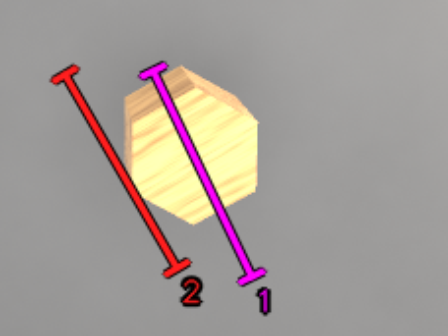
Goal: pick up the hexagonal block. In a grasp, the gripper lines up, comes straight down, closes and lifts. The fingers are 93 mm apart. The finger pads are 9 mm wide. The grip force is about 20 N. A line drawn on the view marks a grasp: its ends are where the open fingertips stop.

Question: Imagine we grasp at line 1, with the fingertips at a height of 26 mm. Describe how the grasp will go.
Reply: It's held firmly, and lifts cleanly.
